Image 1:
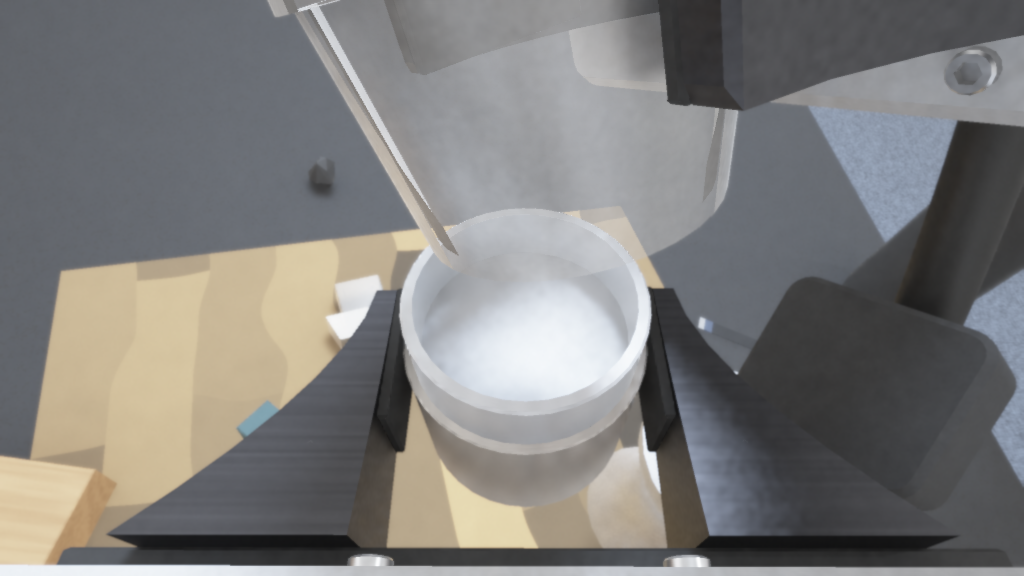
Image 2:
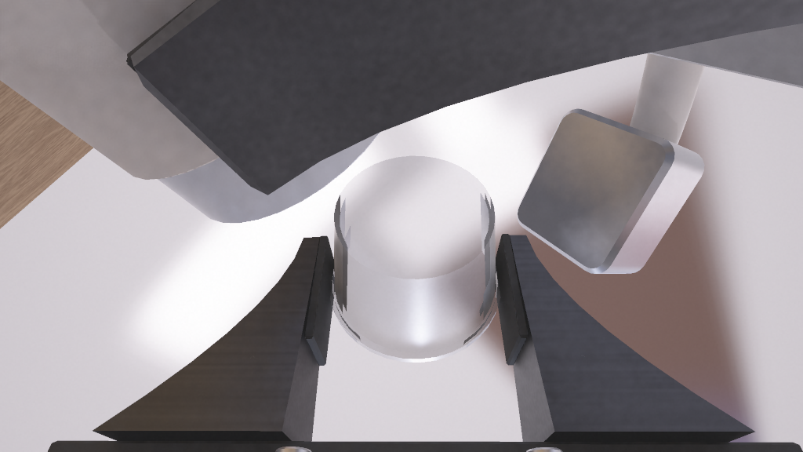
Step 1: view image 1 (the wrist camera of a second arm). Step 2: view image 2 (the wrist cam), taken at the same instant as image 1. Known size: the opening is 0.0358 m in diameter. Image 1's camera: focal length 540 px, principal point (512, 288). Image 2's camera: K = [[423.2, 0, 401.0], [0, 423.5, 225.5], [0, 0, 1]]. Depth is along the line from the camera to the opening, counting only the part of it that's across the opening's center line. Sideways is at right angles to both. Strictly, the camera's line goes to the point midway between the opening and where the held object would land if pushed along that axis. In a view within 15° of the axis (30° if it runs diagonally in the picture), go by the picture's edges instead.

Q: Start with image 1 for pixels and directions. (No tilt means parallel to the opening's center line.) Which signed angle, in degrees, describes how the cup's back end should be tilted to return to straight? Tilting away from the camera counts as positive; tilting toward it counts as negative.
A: -20°

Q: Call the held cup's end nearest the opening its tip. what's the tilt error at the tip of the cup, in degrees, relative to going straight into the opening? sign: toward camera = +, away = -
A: +20°

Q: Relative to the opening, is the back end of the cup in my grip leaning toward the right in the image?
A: No

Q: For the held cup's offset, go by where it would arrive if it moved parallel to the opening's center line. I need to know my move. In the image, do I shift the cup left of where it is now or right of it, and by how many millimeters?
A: Left of it, 5.3 mm

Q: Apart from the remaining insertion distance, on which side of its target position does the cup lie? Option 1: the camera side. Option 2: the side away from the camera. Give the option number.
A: 1

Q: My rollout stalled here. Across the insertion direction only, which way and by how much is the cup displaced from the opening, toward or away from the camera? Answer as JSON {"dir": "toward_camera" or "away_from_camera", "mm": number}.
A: {"dir": "toward_camera", "mm": 6.4}

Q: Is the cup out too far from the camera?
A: No
